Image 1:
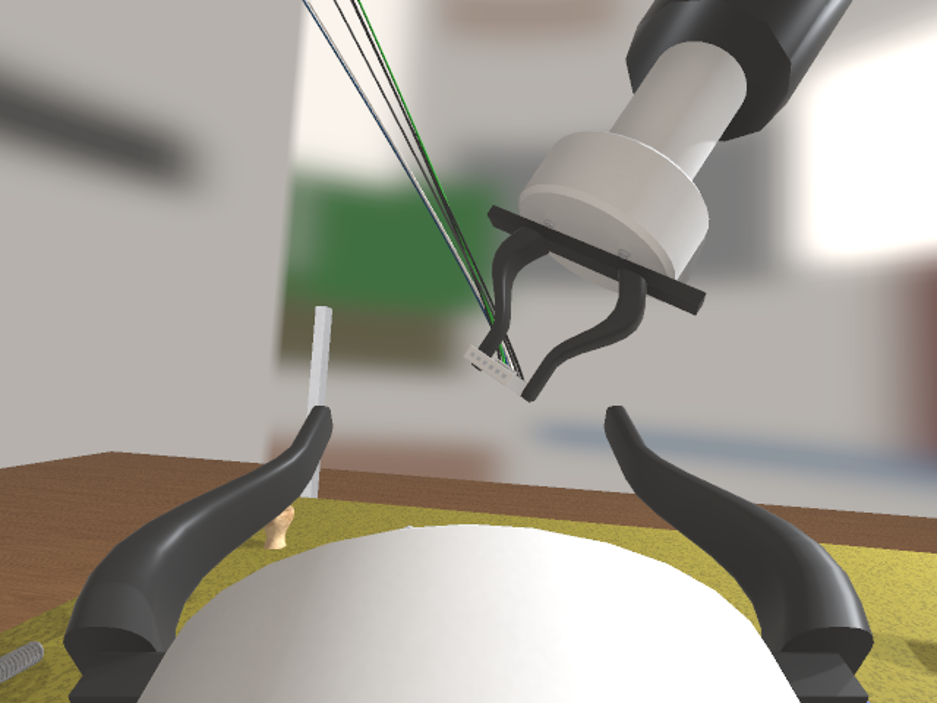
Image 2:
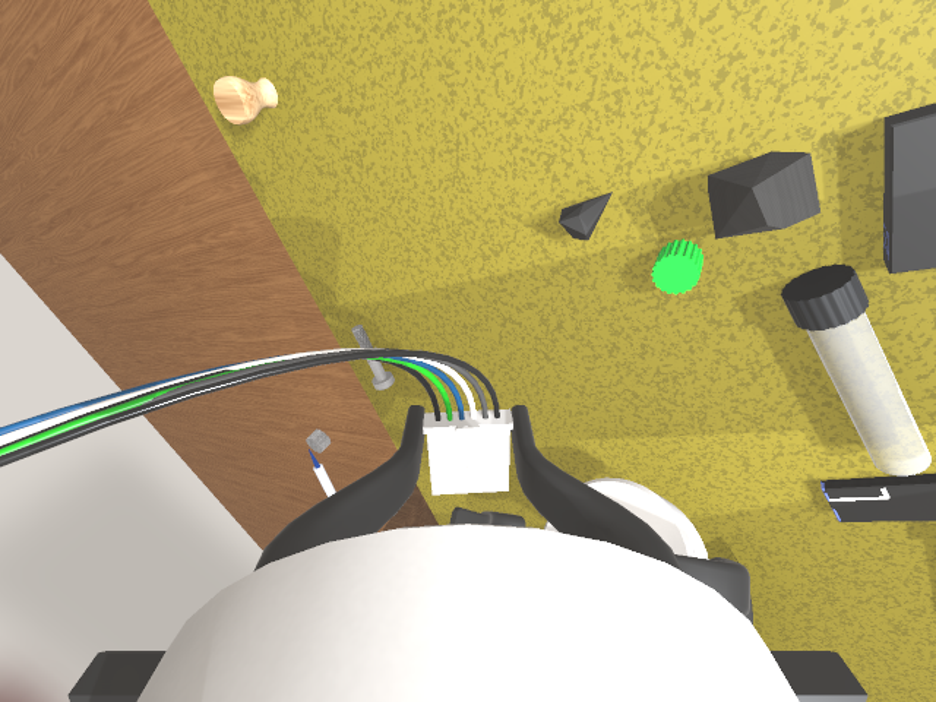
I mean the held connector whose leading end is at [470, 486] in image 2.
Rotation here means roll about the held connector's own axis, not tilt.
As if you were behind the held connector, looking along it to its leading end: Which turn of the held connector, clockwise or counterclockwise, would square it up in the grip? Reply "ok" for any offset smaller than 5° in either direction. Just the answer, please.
ok
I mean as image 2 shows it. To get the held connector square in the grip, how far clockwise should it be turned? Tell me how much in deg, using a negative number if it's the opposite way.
2
